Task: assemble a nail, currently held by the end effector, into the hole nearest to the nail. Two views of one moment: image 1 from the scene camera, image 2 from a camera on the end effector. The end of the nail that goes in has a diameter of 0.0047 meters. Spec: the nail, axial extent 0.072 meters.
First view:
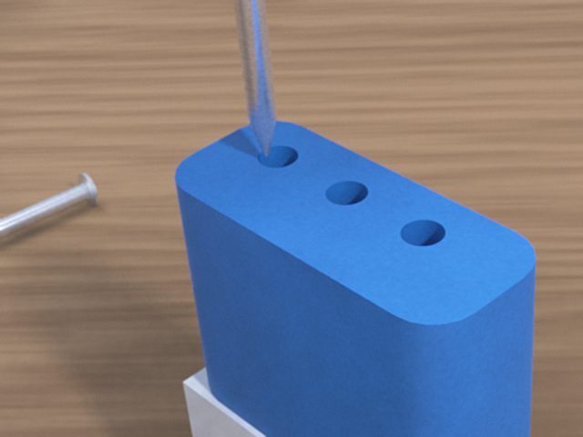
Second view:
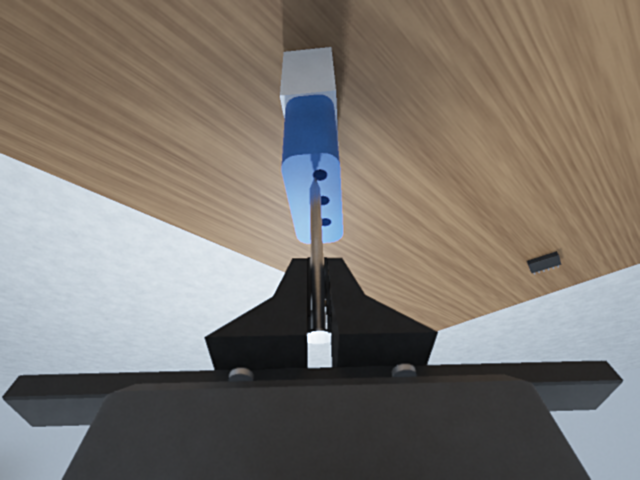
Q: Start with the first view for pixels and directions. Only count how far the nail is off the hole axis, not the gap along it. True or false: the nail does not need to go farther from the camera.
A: False
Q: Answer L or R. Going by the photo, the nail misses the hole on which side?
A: L
